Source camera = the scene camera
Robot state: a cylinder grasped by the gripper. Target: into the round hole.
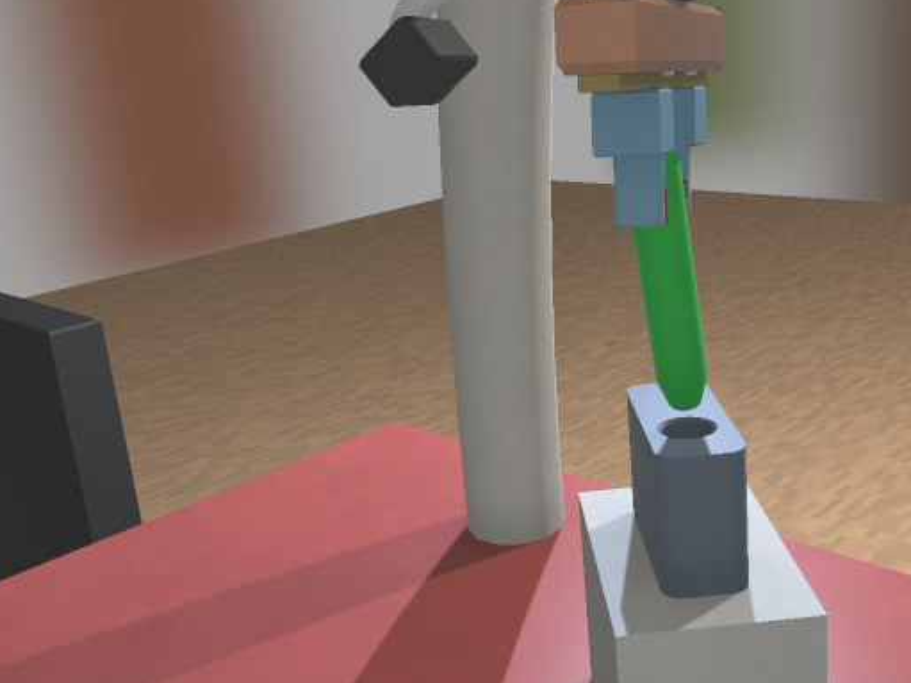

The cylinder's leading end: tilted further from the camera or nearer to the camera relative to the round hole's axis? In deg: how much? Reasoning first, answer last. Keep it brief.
If it were straight, the cylinder would be seen about 70° from end-on
It's seen about 53° from end-on
Its tail end leans 70 - 53 = 17° nearer to the camera, so its leading end points further from the camera
Answer: further, 17°

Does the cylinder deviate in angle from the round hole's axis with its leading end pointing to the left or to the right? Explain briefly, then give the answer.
Leading end at (685, 400)
50 mm back along its center line: (671, 305)
If it were straight, that would be at (680, 290)
The difference has a component of 10.0 px to the left
At about 2.39 px/mm, that's 10.0 / 2.39 = 4.2 mm
Its tail end leans asin(4.2 / 50) = 5° that way, so its leading end points to the right
Answer: right

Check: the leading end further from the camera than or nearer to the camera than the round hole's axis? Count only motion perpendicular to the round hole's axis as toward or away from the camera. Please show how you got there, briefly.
Leading end at (685, 400), round hole at (687, 427)
Gap along the axis ≈ 10.5 mm
Pushed straight in, it lands at (686, 422)
Its miss has a component of 4.8 px further from the camera
Scale that way ≈ 0.83 px/mm
Offset = 4.8 / 0.83 = 5.8 mm
Answer: further
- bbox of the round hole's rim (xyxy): [660, 418, 714, 437]
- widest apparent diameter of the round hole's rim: 53 px
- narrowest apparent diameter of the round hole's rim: 19 px
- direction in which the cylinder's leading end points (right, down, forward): [0.19, 0.81, 0.55]
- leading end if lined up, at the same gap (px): (686, 405)
